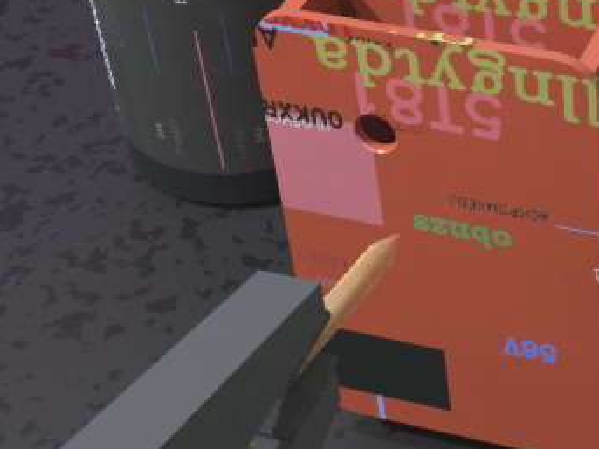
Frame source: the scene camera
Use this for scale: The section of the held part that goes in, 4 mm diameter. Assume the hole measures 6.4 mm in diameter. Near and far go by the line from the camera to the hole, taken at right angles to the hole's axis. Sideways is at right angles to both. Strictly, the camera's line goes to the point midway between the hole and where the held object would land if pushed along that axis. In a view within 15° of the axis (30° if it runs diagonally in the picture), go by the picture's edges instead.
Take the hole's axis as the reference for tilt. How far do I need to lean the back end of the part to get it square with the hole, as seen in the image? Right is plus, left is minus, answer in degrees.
6°

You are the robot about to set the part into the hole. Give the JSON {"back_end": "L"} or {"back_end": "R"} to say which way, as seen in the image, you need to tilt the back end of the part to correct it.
{"back_end": "R"}

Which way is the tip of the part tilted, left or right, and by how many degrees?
Right, 6 degrees

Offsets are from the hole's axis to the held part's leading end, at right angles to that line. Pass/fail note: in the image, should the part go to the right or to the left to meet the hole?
To the left

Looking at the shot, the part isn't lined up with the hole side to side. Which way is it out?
Right

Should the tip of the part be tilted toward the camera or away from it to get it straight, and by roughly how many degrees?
Toward the camera, 11°

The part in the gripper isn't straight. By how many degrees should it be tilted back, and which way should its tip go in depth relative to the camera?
11°, tip toward the camera
